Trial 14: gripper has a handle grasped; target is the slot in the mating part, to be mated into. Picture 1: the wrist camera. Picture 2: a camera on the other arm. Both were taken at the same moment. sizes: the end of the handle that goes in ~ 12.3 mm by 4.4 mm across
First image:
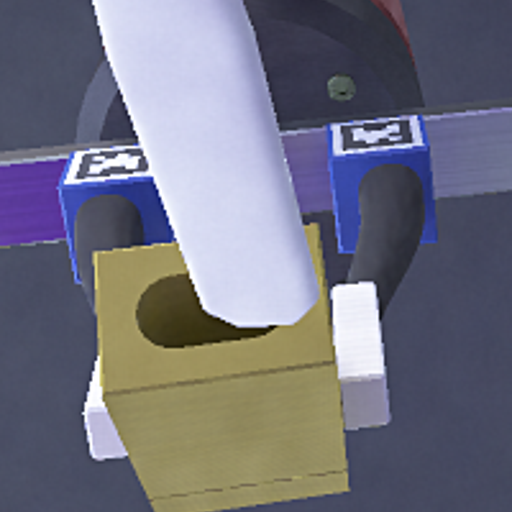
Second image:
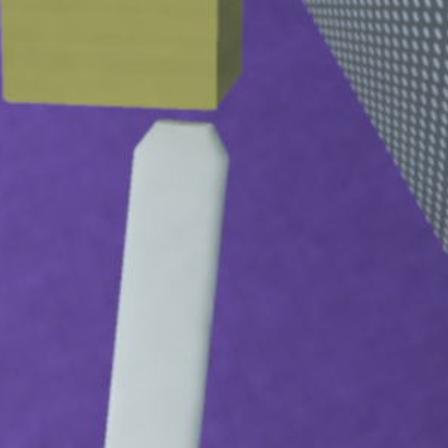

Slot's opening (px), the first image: (212, 306)
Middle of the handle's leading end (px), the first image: (266, 314)
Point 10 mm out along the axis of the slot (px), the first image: (202, 266)
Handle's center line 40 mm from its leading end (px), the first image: (191, 76)
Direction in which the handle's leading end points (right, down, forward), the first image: [0.06, 0.59, 0.81]
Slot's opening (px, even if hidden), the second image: (131, 88)
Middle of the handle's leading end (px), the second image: (185, 123)
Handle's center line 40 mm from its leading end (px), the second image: (155, 417)
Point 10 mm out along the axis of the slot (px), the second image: (131, 163)
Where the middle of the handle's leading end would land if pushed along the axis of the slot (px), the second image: (185, 81)
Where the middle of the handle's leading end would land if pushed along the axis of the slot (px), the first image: (270, 336)

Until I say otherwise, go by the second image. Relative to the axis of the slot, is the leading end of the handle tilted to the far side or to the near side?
Far side

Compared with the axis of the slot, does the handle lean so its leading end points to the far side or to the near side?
Far side

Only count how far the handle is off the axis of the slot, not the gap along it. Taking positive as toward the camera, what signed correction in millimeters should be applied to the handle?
+3 mm

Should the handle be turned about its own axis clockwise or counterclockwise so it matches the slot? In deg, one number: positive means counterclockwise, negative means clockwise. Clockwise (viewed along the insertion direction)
8.0

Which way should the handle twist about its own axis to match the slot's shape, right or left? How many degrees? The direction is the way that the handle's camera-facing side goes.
Left, 8.0 deg

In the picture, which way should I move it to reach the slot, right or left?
left

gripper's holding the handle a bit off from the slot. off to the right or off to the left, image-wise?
to the right

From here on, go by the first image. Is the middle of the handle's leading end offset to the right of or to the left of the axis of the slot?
Right

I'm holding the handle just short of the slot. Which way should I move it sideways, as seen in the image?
Left.

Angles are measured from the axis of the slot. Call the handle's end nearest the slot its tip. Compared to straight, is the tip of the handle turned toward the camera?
Yes
